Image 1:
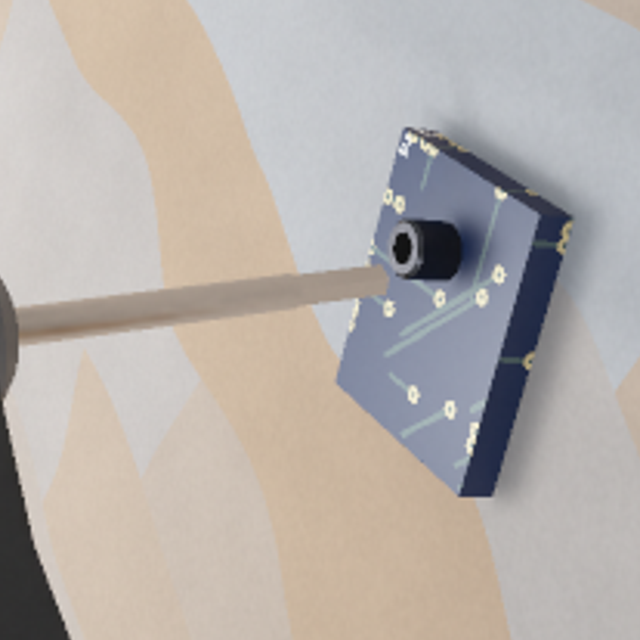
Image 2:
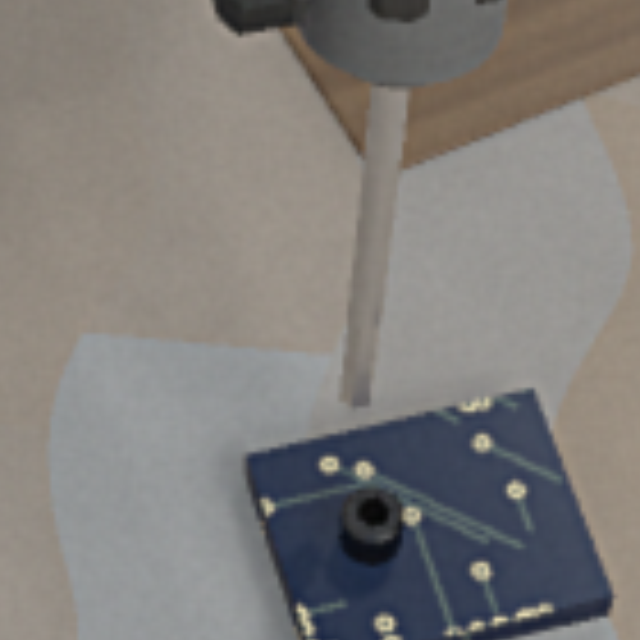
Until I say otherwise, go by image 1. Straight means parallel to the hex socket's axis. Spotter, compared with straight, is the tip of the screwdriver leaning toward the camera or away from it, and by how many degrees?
Away from the camera, 8°

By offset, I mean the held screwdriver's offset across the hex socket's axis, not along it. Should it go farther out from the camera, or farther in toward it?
Farther out from the camera, 6.8 mm.

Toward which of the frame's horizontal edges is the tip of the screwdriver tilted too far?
Toward the top edge

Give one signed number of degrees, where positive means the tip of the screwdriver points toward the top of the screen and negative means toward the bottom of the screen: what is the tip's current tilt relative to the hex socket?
8

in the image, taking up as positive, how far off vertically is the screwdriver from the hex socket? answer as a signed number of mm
-2.9 mm

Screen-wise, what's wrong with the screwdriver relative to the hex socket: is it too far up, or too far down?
It's too far down on the screen.
